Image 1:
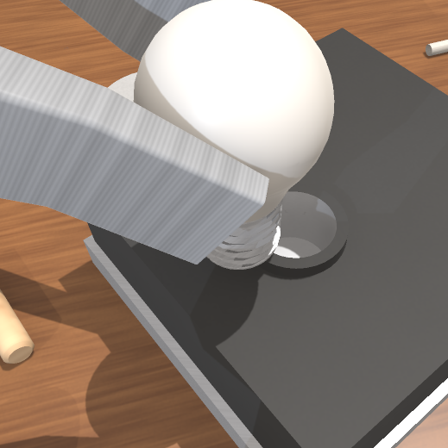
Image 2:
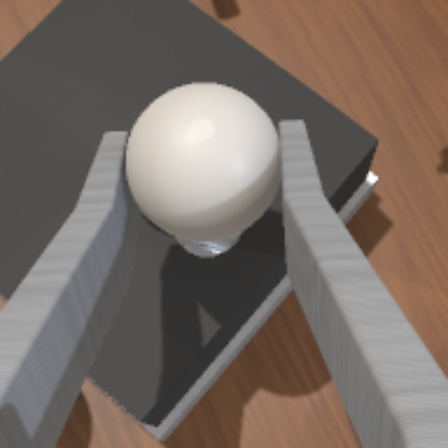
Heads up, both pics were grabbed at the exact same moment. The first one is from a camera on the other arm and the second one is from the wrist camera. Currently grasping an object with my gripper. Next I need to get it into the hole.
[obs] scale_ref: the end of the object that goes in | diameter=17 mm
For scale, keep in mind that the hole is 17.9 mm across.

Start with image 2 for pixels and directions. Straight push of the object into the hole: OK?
No. Swing the object's upper end 4° left, pivoting on its leading end. Move the object 3.6 mm left and 12.2 mm away from the camera. Then guide it straight in.
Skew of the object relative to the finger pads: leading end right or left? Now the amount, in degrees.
left, 5°
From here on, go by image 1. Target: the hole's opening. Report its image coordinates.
(294, 223)
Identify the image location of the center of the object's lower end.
(238, 236)
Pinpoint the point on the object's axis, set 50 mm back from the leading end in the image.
(231, 22)
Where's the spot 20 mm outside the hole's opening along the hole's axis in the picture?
(300, 156)
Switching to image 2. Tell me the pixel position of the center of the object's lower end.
(207, 222)
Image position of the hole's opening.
(179, 182)
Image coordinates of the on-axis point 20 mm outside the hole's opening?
(169, 151)
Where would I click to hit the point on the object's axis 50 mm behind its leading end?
(202, 129)
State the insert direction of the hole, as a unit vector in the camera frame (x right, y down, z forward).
[-0.03, 0.30, 0.96]
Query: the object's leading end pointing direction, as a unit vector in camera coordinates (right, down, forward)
[-0.08, 0.32, 0.94]
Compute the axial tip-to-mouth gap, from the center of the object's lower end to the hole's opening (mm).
2.3 mm
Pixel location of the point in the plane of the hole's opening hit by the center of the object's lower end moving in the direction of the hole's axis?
(208, 225)
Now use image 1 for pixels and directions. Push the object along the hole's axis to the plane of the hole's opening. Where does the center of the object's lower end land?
(239, 242)
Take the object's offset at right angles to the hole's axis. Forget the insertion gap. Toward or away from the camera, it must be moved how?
Away from the camera
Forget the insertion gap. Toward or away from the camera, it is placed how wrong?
Too much toward the camera
